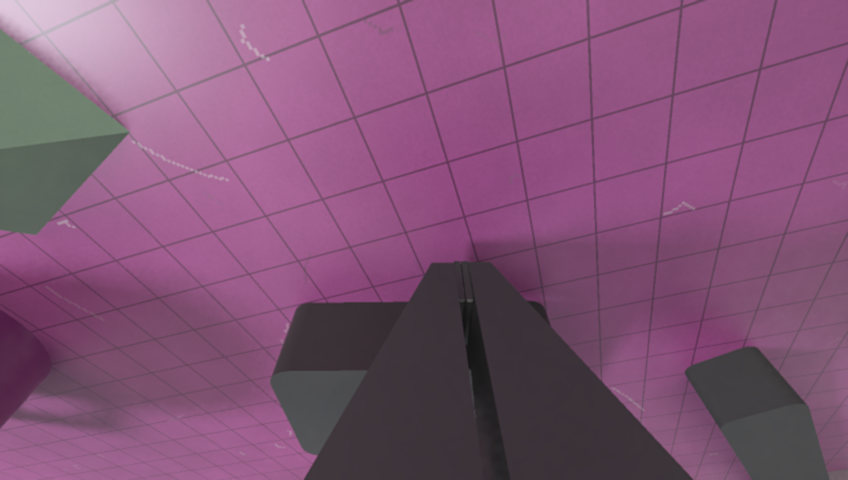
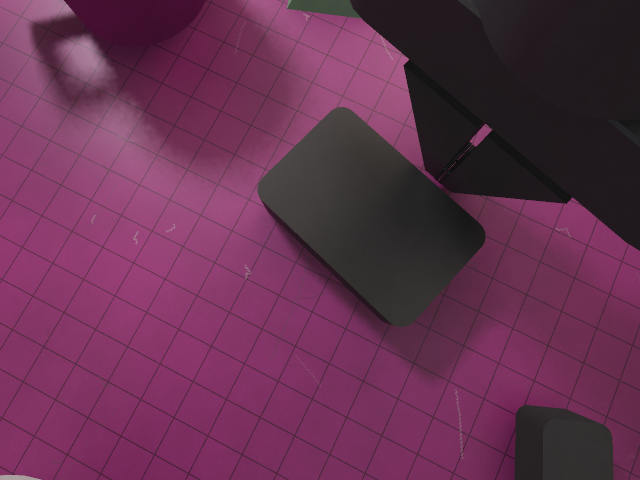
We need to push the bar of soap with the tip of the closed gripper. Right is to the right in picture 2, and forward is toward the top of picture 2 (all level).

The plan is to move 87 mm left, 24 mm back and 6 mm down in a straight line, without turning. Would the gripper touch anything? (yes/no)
yes
